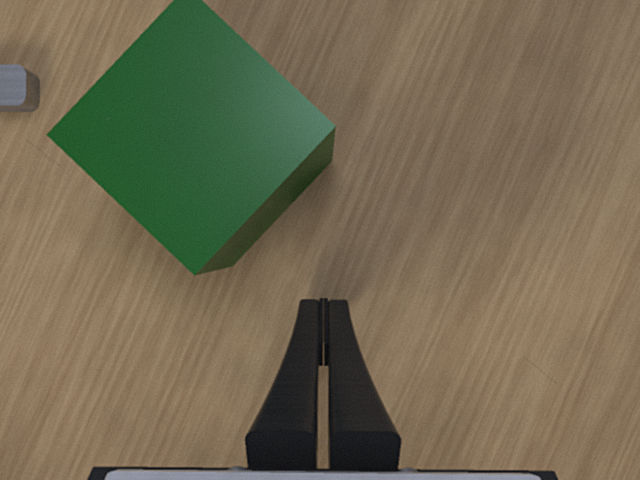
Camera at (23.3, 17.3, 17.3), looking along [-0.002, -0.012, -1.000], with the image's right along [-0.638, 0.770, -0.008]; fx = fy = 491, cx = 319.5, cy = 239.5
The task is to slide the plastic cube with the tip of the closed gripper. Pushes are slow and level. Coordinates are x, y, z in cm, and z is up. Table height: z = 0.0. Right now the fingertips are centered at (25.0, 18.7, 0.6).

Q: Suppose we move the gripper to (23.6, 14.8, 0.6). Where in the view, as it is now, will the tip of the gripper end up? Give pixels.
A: (261, 201)

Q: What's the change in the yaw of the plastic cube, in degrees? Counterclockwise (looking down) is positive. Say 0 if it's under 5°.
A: 0

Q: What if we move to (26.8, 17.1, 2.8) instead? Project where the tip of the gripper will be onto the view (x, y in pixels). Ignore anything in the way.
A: (244, 330)
